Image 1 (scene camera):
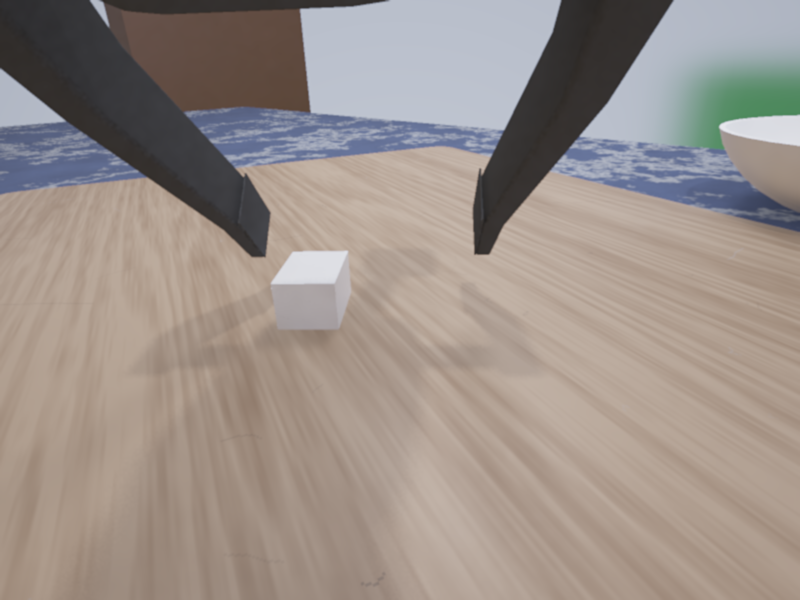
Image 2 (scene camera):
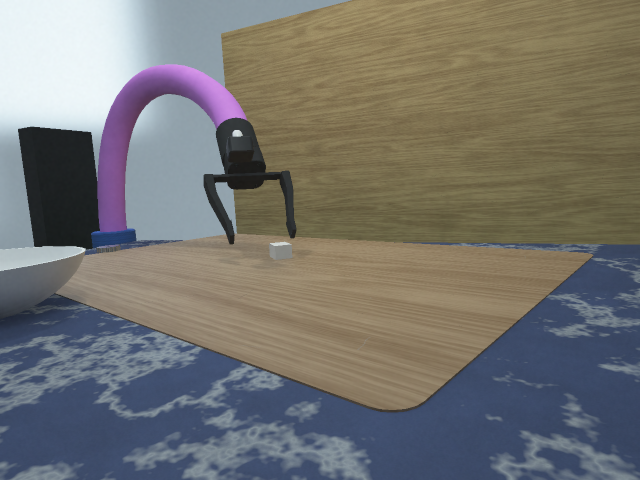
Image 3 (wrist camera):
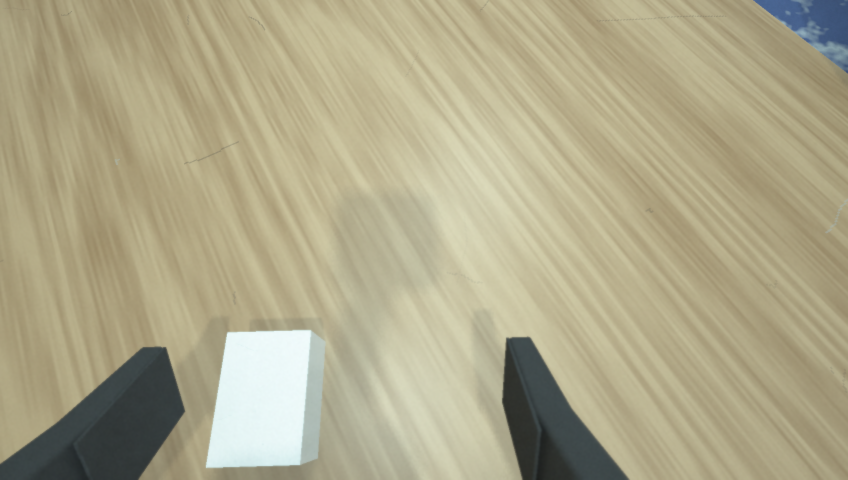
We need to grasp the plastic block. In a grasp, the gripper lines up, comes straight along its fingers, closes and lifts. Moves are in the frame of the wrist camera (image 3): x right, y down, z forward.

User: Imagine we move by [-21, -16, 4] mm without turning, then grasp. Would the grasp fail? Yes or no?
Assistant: Yes

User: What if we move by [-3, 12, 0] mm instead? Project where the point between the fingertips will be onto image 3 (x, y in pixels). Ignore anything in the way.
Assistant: [327, 425]

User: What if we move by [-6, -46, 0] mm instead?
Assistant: [315, 186]

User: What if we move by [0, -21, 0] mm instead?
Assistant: [340, 287]

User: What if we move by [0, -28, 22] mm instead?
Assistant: [355, 255]

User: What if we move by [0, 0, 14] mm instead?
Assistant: [350, 359]
